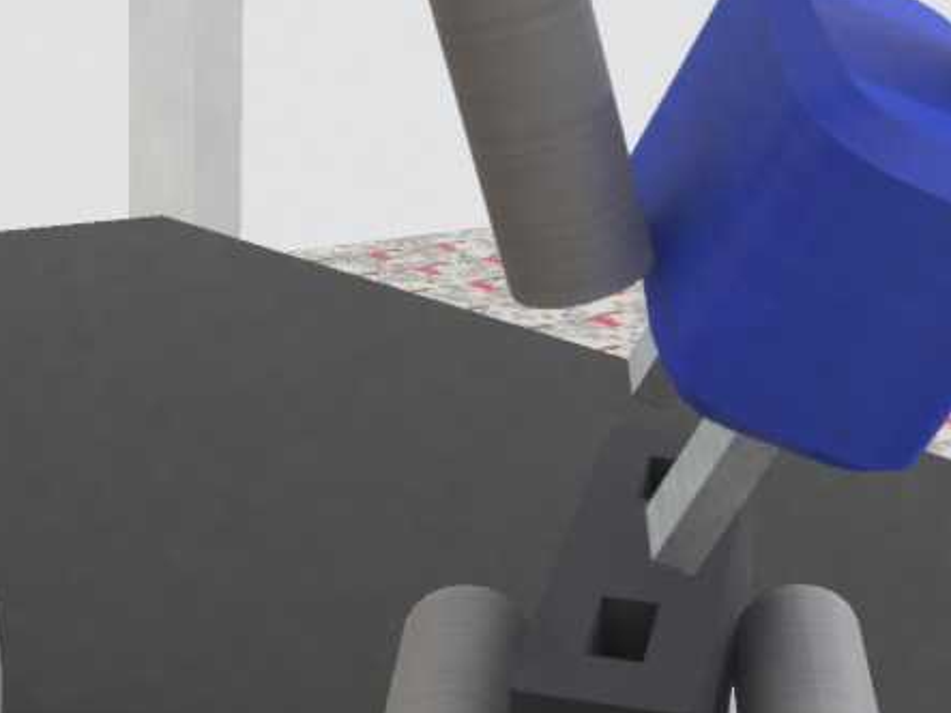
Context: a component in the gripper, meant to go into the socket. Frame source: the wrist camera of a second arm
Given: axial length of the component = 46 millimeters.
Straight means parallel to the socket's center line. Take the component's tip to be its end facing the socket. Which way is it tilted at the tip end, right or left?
left
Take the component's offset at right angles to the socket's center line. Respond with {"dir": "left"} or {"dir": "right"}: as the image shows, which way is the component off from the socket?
{"dir": "right"}
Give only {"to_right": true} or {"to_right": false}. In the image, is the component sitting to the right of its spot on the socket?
{"to_right": true}
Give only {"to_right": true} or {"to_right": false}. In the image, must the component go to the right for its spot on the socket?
{"to_right": false}
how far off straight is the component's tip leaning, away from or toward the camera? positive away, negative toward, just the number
+5°
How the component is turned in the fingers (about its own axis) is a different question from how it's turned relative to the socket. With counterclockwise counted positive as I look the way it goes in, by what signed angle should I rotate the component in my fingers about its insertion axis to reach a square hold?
7°
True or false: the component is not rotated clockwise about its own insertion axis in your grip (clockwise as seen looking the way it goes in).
False
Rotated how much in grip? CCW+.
-7°
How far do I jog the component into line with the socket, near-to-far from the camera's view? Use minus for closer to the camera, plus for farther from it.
-4.9 mm
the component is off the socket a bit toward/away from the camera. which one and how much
away, 4.9 mm
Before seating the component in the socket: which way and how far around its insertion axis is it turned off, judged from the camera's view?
counterclockwise 18°
